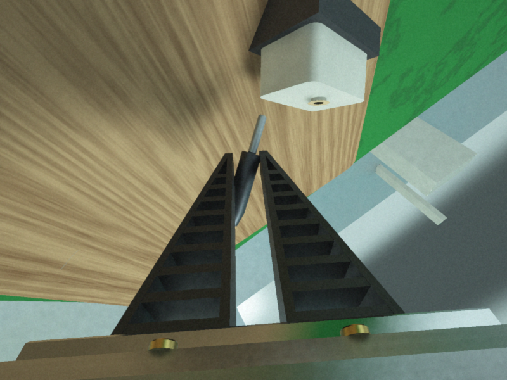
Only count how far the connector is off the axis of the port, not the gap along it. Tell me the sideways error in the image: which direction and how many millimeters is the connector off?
Left, 26 mm

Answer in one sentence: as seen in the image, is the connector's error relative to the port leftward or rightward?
Its error is leftward.

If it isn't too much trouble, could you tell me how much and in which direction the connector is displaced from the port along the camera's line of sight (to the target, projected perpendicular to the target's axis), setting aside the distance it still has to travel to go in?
11 mm toward the camera

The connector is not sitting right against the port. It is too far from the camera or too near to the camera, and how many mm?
Too near to the camera, by 11 mm.

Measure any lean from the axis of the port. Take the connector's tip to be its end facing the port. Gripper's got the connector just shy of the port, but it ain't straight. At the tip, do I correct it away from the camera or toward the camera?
Toward

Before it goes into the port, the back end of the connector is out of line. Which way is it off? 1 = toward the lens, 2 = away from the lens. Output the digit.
1

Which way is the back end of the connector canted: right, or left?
It's canted left.

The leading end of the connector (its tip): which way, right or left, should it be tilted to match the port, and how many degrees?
Left, 15°

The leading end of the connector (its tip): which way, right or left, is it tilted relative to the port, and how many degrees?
Right, 15°
